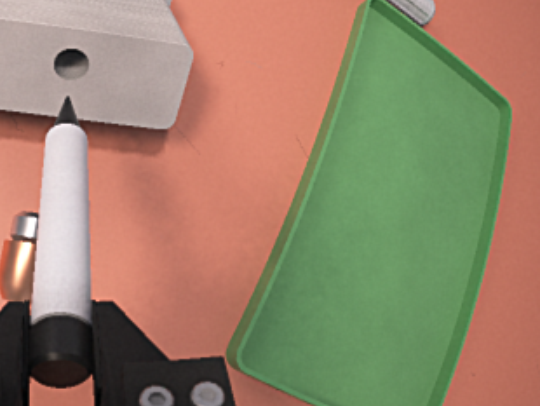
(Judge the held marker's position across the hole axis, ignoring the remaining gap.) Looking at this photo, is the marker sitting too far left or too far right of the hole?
It's sitting too far left.
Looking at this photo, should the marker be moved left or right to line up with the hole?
It should be moved right.
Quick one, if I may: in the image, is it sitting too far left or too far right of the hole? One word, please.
left
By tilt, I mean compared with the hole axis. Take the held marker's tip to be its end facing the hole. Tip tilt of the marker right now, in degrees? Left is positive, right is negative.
-2°
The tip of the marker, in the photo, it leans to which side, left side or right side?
right
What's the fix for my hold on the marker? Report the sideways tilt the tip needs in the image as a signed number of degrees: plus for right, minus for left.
-2°
